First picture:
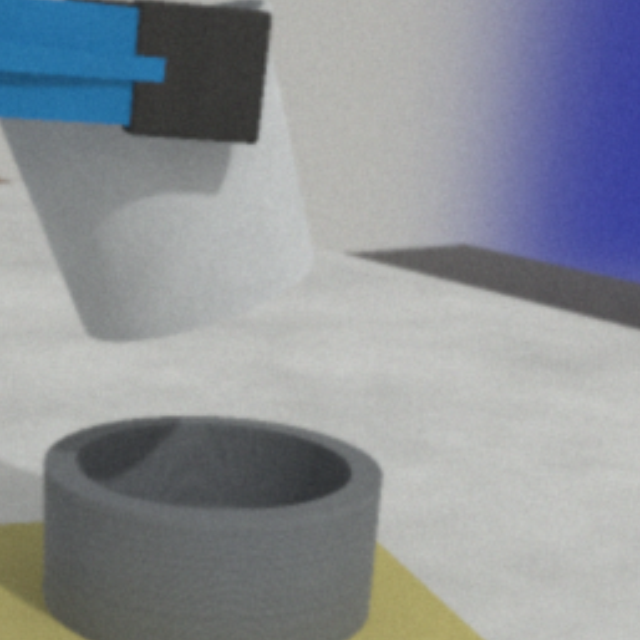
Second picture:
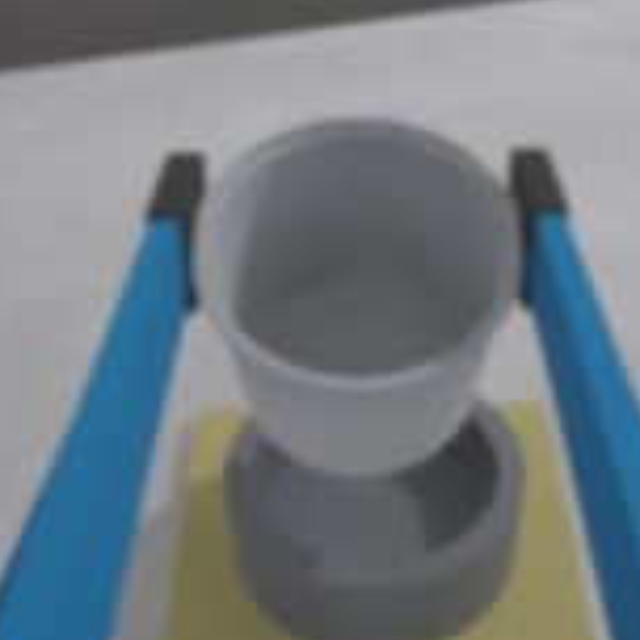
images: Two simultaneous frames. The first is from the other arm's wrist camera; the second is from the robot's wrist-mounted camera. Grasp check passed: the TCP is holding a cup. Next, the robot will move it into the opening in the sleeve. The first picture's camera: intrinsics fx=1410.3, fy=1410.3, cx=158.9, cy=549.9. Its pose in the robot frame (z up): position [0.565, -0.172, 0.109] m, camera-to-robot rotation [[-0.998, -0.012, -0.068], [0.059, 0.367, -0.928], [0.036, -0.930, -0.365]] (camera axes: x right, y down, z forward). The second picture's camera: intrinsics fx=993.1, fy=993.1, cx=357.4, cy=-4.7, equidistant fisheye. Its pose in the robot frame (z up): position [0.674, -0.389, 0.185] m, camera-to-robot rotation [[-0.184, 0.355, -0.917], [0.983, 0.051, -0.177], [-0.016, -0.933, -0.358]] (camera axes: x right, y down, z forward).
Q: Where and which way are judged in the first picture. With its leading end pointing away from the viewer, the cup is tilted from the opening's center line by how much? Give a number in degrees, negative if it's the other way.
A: 6
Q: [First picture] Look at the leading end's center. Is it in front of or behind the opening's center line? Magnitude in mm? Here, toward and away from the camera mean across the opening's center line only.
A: 1.4 mm behind
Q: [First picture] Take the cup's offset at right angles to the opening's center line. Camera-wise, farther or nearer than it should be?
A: Farther
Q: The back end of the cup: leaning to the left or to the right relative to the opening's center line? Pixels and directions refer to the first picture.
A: Left
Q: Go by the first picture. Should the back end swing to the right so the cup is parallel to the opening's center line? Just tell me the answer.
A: Yes
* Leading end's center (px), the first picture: (197, 290)
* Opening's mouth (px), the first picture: (213, 462)
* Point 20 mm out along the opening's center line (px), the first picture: (218, 353)
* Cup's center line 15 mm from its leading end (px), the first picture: (172, 207)
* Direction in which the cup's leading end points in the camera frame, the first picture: [0.30, 0.85, 0.43]
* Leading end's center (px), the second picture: (359, 369)
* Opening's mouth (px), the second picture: (374, 466)
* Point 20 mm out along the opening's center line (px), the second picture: (374, 397)
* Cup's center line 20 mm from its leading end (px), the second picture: (359, 314)
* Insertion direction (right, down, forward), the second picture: [0.02, 0.93, 0.36]
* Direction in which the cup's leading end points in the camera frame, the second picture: [0.01, 0.75, 0.66]
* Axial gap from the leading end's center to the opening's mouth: 30.7 mm
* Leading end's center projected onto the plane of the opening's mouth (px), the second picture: (362, 479)
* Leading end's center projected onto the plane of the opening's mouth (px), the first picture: (189, 459)
